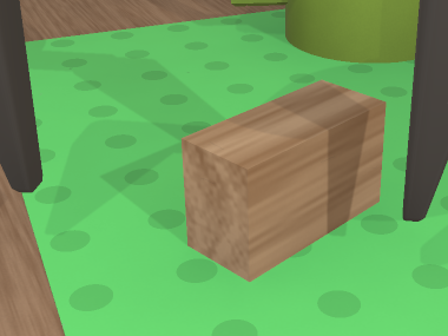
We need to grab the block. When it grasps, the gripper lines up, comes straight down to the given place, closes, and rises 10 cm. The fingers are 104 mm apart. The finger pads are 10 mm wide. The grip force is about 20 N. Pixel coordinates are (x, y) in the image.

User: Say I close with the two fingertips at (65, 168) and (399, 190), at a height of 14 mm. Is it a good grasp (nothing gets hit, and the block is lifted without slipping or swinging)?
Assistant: Yes.
